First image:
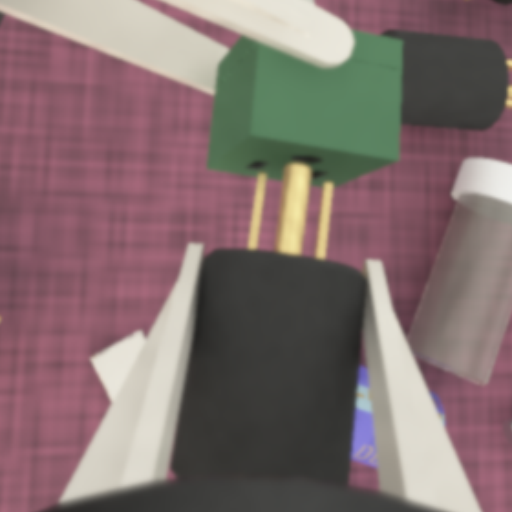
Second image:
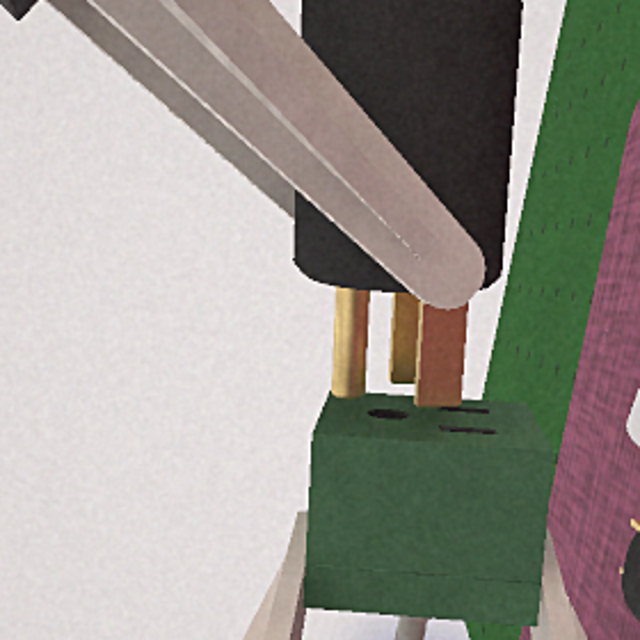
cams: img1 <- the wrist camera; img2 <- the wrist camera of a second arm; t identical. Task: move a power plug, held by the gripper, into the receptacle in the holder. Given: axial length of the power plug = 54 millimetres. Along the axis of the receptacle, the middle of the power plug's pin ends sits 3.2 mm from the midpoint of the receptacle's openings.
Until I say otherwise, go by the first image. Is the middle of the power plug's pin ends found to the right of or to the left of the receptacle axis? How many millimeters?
0.3 mm right

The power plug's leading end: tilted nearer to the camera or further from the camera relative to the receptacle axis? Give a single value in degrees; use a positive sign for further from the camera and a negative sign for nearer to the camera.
1

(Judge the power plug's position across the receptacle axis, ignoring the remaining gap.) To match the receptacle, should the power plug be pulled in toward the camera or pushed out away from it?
Pushed out

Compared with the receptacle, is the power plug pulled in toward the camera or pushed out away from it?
Pulled in

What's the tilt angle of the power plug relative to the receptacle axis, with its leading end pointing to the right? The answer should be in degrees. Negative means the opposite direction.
3

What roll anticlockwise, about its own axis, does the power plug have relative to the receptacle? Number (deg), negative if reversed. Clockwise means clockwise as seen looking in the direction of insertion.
18
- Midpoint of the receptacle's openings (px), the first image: [295, 165]
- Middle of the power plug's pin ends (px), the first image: [296, 173]
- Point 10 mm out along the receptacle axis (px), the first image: [291, 215]
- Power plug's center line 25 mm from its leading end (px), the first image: [279, 309]
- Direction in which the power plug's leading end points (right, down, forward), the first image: [0.15, -0.94, 0.32]
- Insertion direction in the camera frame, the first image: [0.09, -0.95, 0.30]
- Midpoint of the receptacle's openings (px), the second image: [429, 416]
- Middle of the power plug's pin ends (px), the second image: [388, 395]
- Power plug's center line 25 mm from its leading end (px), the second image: [398, 217]
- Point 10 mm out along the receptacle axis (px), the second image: [434, 348]
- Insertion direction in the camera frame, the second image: [-0.05, 0.99, 0.15]
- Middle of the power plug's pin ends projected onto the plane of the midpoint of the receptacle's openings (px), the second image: [386, 417]
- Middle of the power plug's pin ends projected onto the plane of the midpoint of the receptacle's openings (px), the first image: [297, 157]
